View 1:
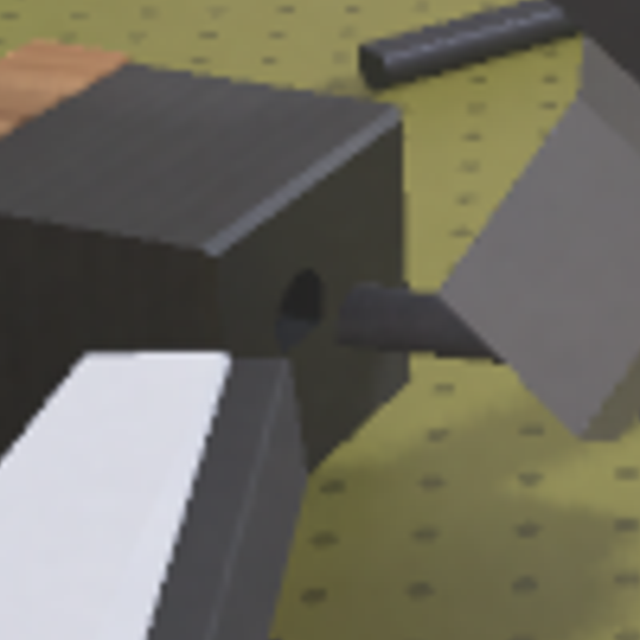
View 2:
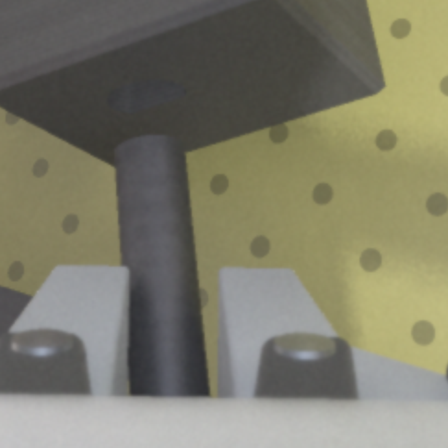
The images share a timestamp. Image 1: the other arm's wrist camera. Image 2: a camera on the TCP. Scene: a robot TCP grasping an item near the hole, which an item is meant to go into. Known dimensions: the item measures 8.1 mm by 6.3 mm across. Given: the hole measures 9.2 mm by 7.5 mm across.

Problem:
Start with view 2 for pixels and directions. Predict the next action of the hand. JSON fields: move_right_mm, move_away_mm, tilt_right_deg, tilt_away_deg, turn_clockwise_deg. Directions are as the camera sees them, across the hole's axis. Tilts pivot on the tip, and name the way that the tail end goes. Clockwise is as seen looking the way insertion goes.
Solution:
{"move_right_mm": 0.3, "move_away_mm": 0.0, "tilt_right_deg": 1, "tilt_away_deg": 4, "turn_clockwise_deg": -29}

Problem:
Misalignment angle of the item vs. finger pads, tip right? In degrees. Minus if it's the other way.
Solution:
-5.6
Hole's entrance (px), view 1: (300, 314)
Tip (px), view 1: (356, 324)
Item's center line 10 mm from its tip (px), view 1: (445, 334)
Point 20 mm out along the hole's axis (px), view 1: (477, 346)
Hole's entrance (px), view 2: (146, 97)
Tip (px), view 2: (149, 151)
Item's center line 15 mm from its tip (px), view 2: (160, 281)
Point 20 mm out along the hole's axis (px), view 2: (165, 268)
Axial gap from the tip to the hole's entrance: 0.66 cm
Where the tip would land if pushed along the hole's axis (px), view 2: (143, 97)
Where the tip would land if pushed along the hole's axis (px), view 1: (299, 314)
